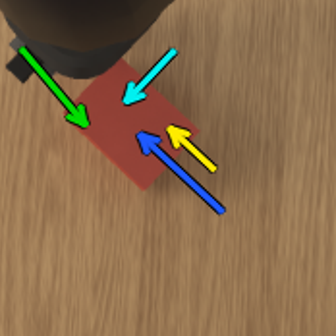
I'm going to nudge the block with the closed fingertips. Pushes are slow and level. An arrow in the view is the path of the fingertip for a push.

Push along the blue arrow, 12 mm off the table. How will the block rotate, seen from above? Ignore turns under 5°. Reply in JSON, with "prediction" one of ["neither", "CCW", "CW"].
{"prediction": "neither"}
